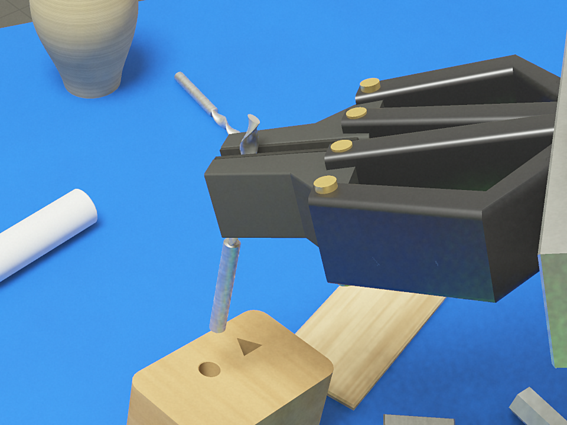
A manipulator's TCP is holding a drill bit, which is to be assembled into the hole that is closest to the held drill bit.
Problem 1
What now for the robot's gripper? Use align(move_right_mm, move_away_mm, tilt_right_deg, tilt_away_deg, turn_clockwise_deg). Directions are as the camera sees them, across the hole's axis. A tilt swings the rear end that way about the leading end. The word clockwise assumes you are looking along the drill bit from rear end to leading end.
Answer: align(-0.1, 2.9, 0, 1, 0)
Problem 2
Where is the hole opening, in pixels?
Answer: [209, 368]
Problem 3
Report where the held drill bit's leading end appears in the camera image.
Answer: [217, 328]
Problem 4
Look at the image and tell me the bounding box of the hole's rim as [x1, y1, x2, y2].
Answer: [198, 361, 220, 376]
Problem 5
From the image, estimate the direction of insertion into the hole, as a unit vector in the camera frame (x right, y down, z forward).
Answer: [-0.17, 0.81, 0.56]
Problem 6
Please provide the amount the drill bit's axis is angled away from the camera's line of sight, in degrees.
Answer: 49°
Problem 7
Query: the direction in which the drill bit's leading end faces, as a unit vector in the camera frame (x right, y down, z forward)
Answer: [-0.16, 0.81, 0.57]
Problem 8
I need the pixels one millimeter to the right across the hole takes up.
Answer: 3.9
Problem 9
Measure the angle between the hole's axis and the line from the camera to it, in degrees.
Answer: 48°
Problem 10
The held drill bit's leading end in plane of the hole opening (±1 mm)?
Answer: no
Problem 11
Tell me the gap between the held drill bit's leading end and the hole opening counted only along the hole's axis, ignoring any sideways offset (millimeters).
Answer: 16 mm
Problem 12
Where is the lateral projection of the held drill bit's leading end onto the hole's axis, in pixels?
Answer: [218, 321]
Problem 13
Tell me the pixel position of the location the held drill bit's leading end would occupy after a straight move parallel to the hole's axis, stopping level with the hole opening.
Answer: [208, 376]
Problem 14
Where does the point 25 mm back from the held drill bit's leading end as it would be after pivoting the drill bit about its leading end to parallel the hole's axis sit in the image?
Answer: [231, 248]
